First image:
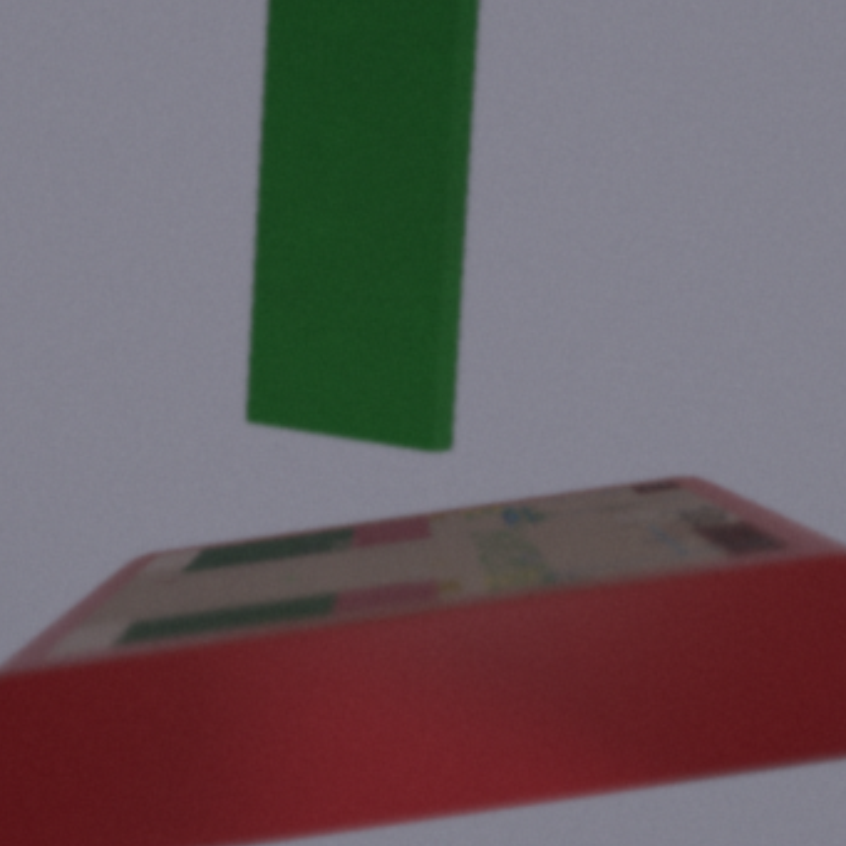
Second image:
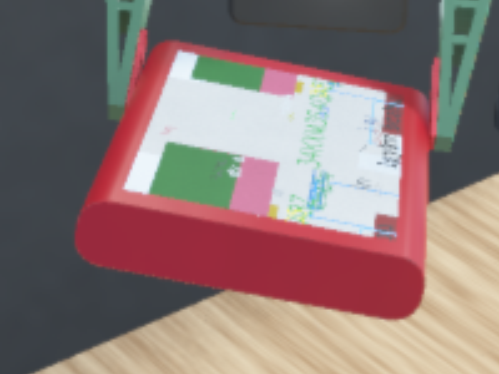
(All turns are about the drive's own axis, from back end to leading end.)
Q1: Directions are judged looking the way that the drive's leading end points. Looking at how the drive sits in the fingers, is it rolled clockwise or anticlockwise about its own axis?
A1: anticlockwise
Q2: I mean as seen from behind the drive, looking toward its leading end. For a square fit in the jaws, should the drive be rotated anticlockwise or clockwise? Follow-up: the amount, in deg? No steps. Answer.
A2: clockwise, 6°
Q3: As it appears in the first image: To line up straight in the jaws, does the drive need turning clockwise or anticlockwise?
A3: clockwise
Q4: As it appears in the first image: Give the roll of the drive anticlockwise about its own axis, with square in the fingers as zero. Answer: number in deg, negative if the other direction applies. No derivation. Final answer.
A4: 6
